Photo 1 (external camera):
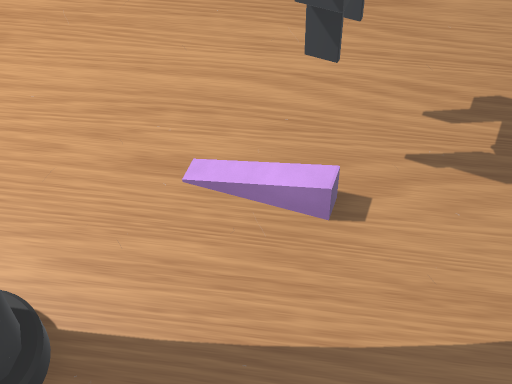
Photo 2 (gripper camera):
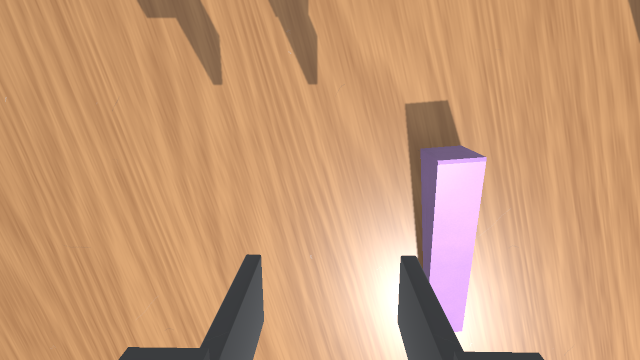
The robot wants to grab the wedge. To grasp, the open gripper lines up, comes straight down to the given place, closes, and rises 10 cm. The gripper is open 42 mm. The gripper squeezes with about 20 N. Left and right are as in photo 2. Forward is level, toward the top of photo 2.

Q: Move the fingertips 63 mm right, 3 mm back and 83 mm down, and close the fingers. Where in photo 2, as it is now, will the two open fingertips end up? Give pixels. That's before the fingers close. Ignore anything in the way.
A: (411, 212) and (493, 213)

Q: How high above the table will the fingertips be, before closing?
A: 21 mm

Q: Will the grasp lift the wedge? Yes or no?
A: Yes
